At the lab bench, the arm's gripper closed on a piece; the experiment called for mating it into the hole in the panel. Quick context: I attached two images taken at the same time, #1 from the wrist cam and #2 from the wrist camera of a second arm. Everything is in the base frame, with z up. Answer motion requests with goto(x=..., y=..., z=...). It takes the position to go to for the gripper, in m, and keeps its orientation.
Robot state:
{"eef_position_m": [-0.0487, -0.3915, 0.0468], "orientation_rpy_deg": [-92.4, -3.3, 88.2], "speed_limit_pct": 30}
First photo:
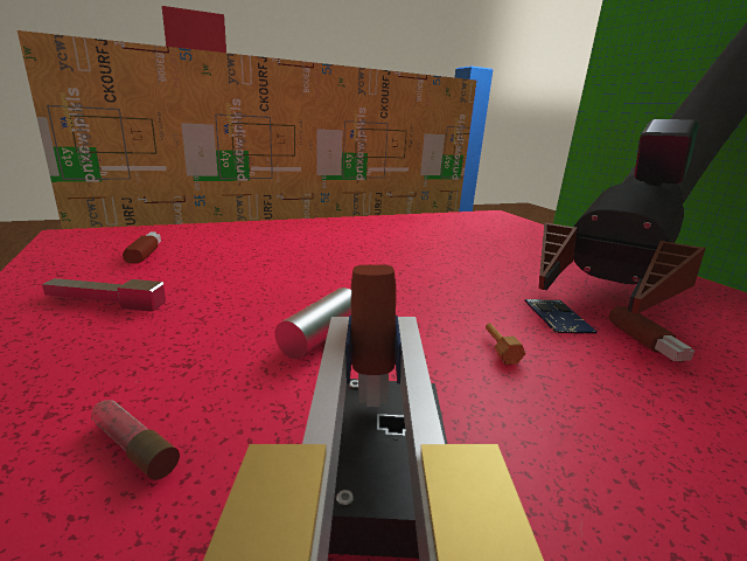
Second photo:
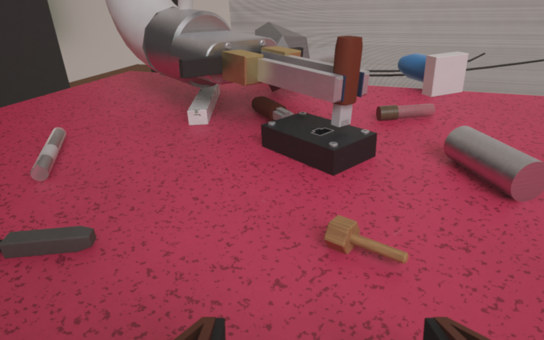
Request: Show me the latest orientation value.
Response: [-92.4, -3.3, 88.2]
